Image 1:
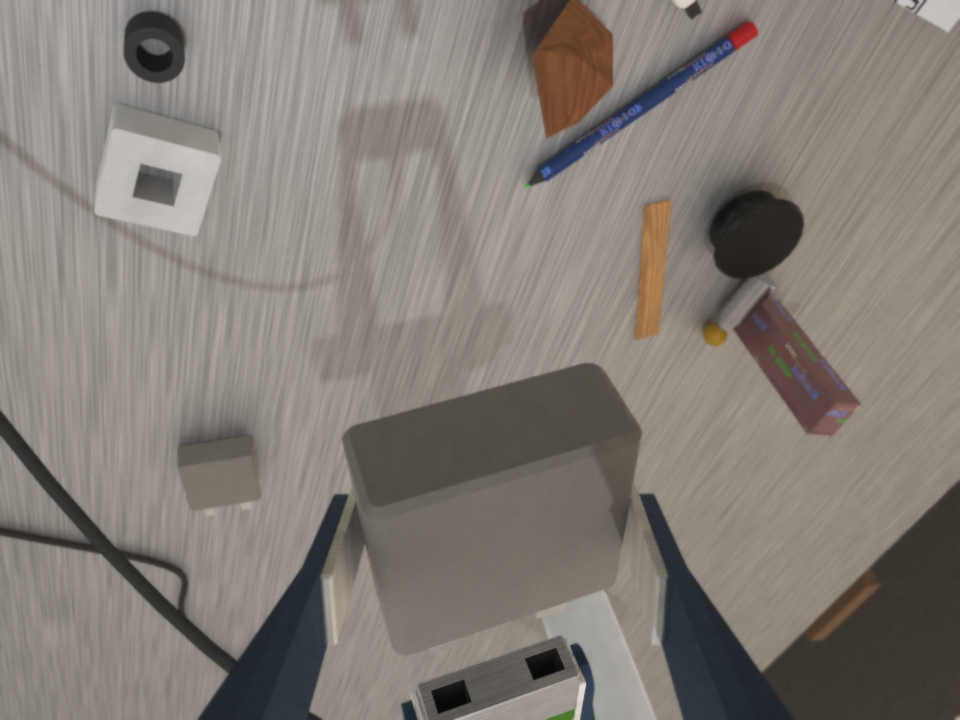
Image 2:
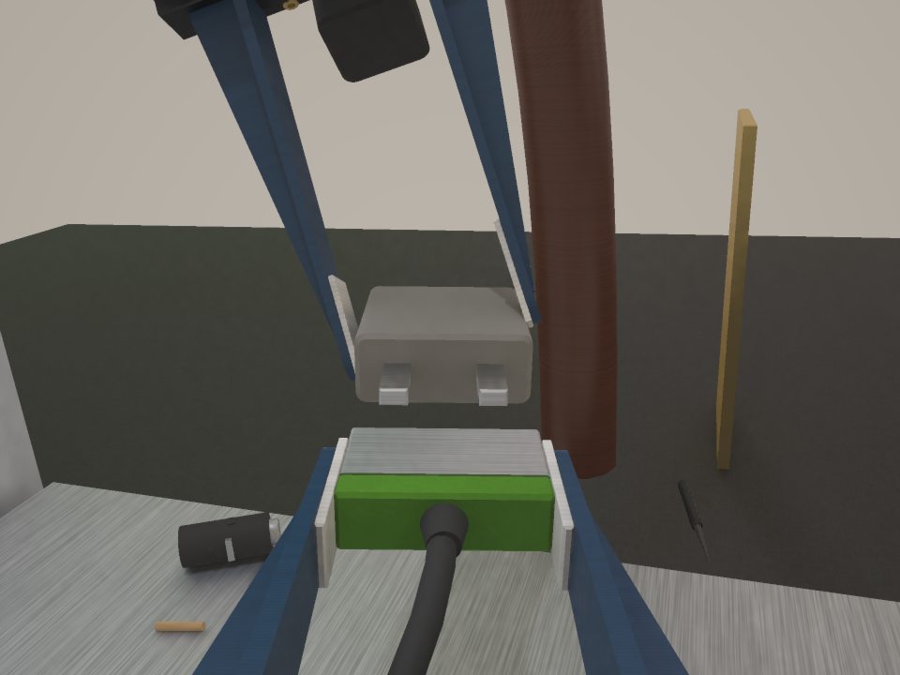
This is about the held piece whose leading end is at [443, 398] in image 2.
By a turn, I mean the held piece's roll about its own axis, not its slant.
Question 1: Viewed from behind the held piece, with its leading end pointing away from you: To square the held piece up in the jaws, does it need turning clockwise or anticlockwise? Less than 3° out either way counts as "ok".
Clockwise
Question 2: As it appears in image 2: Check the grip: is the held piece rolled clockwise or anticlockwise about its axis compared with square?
Clockwise
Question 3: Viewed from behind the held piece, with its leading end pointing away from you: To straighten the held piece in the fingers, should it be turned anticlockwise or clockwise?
Clockwise
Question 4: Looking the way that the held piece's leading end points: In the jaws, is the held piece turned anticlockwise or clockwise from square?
Anticlockwise
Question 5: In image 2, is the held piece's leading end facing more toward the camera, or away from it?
Toward
